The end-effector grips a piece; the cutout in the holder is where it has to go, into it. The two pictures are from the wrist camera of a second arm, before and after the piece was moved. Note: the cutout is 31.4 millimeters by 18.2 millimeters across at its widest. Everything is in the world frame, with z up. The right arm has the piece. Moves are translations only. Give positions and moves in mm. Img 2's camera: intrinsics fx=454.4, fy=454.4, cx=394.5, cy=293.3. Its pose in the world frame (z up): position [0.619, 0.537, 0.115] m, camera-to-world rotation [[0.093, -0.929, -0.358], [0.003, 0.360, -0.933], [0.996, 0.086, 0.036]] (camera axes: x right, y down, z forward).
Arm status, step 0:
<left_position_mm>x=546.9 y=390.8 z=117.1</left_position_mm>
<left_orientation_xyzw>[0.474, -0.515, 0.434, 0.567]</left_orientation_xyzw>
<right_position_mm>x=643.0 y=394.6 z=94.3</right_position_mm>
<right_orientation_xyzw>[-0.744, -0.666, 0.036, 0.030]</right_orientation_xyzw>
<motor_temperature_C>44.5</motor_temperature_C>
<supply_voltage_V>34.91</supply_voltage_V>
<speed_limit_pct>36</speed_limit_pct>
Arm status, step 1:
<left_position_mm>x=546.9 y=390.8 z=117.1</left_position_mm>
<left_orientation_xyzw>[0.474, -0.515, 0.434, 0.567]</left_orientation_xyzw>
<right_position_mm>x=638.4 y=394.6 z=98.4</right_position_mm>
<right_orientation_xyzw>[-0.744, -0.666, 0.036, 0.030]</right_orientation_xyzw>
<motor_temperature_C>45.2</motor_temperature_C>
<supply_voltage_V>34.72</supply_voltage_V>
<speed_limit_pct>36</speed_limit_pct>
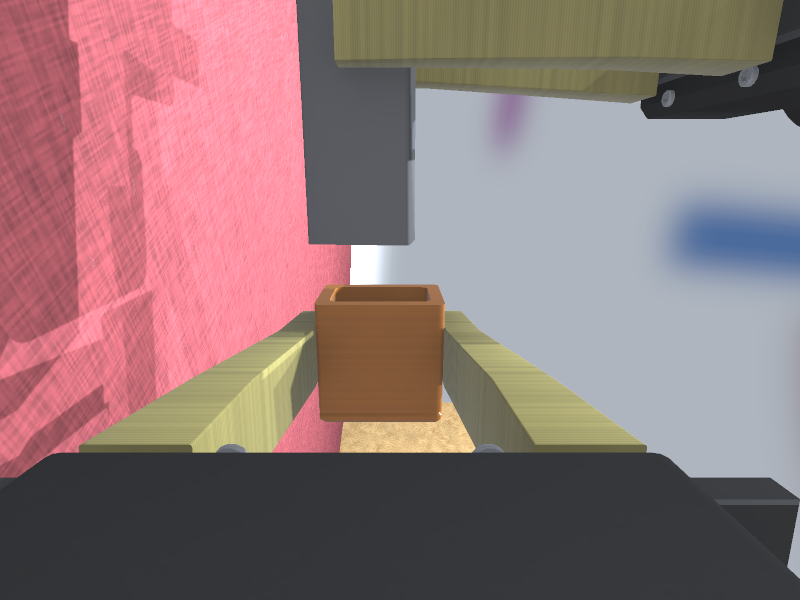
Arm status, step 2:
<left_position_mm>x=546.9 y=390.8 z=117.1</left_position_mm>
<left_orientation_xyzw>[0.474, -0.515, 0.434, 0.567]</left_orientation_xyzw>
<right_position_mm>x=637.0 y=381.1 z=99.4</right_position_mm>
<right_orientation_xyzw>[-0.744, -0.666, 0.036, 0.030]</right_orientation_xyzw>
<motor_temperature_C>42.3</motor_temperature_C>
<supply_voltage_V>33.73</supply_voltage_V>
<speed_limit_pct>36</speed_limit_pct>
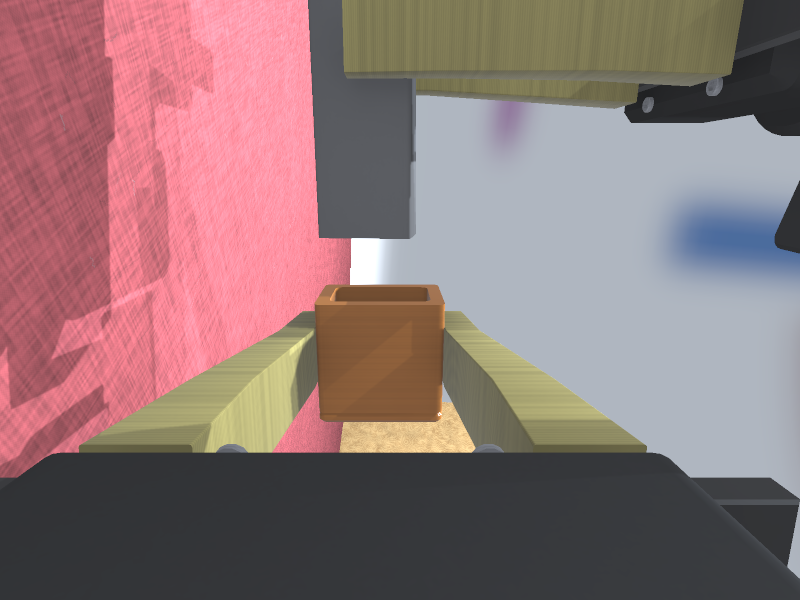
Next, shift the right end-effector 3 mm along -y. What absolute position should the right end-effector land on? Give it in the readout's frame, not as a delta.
x=637.0 y=378.1 z=99.4
